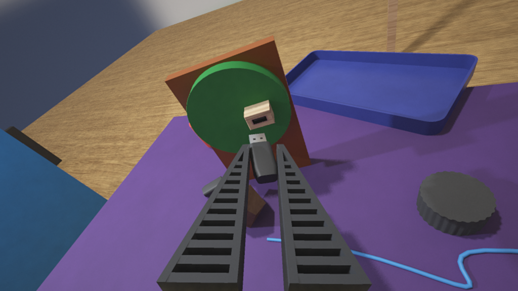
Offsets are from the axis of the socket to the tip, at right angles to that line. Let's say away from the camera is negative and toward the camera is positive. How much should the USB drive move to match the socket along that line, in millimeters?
-3.9 mm
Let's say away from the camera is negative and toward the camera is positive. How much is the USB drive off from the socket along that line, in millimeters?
+3.9 mm
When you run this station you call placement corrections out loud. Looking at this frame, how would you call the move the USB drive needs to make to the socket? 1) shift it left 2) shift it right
2
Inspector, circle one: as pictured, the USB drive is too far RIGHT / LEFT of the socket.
Left
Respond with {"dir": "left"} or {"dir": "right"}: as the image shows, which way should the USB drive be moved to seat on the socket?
{"dir": "right"}
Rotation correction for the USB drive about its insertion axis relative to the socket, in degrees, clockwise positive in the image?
-19
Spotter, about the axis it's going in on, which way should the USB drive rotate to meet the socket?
Counterclockwise
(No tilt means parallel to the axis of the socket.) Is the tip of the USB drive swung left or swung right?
It's swung left.
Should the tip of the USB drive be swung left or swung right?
It should be swung right.
